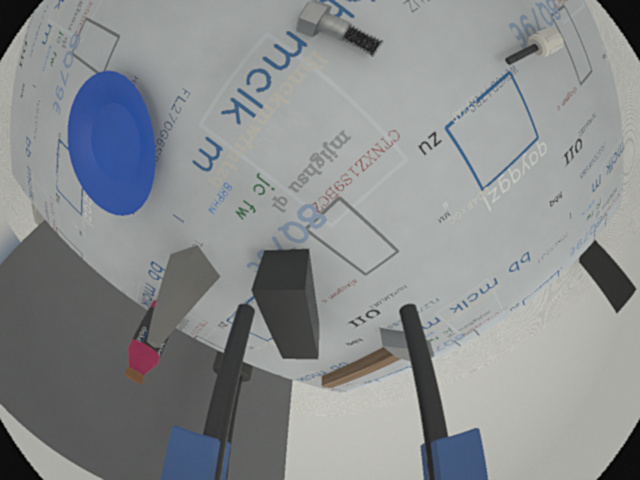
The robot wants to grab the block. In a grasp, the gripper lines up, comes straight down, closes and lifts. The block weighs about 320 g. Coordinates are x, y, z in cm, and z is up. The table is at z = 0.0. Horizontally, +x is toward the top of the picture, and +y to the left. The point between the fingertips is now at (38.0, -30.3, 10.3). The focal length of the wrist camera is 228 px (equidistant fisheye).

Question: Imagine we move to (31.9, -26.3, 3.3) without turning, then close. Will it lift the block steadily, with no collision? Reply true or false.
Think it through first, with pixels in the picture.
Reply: Open fingertips: (244, 287) and (327, 289)
Their height above the table: 3.3 cm
Way in: clear.
The fingers overlap it by 2.1 cm from their tips.
Width at the pads: 4.6 cm
Once gripped, the pads press on it head-on.
Weight: about 320 g
Center of mass: (293, 312), 4.6 cm horizontally from the middle of where it's gripped
The pads can hold that.
Answer: true
